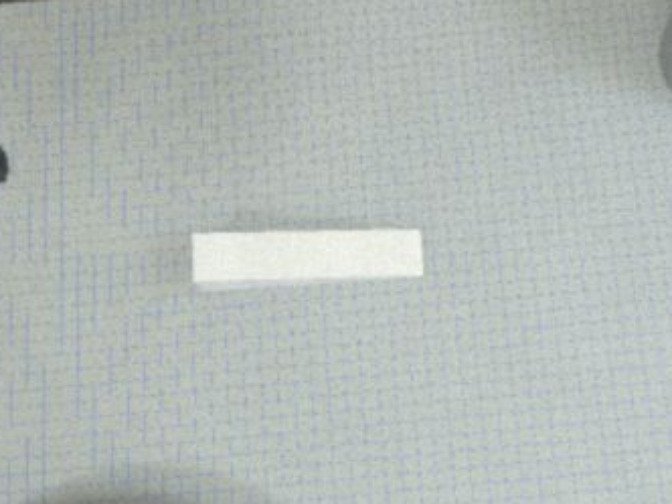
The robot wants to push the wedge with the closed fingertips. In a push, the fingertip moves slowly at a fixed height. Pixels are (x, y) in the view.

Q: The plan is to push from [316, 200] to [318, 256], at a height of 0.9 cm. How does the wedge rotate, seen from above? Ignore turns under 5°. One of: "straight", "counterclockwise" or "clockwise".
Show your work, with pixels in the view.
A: In the view, it goes mostly down.
The center of mass is at [284, 259].
The push's line passes right of the center of mass.
Pushing down, right of the center of mass, turns it clockwise.
Answer: clockwise
